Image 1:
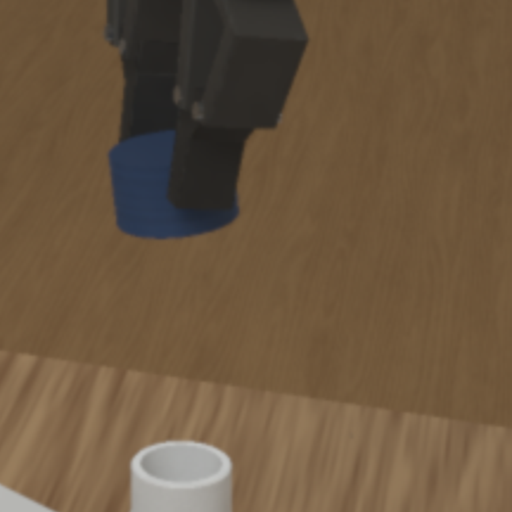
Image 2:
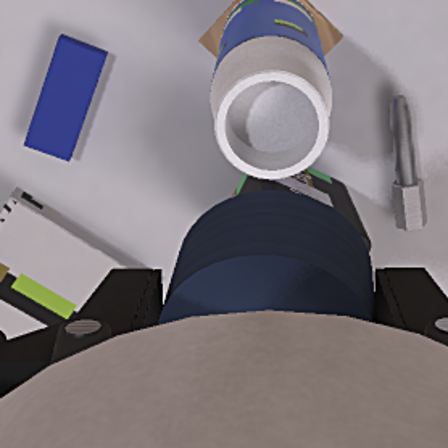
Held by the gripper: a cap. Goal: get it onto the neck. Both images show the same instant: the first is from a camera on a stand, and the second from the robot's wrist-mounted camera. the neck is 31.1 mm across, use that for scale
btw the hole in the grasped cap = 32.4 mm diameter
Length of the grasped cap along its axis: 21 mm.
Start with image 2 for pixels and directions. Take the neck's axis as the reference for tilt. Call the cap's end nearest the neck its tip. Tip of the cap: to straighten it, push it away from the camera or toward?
Away

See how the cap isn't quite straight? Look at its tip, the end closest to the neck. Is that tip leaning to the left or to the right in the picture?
Right

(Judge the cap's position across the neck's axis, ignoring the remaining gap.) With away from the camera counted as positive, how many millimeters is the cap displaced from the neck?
1 mm
